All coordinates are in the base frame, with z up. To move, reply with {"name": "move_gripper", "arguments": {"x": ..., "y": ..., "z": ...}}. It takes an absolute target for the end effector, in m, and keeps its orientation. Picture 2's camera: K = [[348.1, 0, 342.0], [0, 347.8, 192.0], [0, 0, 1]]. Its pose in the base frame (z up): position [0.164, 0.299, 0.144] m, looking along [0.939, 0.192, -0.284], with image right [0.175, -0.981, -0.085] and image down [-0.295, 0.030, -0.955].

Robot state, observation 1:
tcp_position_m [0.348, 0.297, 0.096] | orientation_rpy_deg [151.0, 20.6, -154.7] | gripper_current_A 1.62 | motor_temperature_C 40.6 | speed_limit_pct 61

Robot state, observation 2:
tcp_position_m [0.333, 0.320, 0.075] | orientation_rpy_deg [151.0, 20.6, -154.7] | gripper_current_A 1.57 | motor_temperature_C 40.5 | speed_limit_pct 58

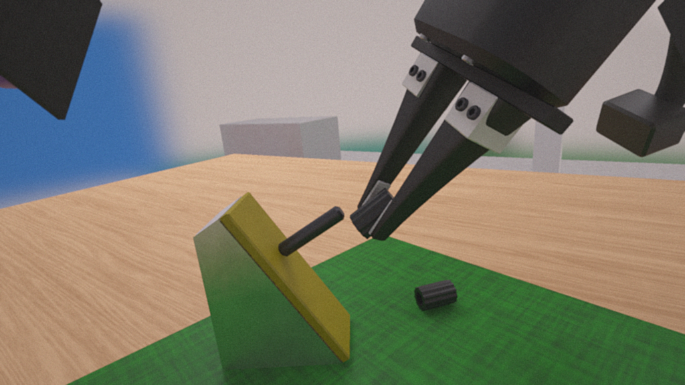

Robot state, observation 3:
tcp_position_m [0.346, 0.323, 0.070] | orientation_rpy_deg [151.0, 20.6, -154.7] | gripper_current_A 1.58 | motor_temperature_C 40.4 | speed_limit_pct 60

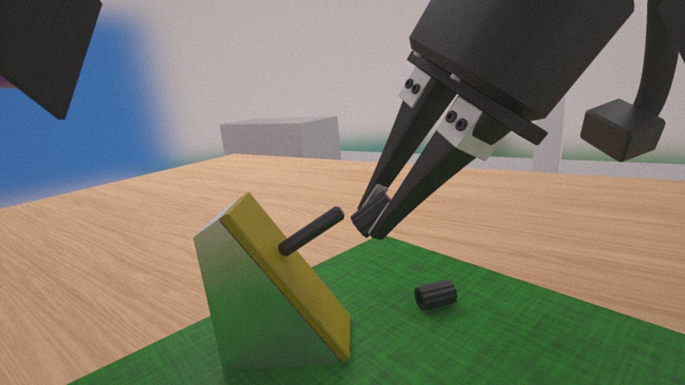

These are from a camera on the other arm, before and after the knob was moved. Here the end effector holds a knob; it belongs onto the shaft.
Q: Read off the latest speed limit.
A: 60%
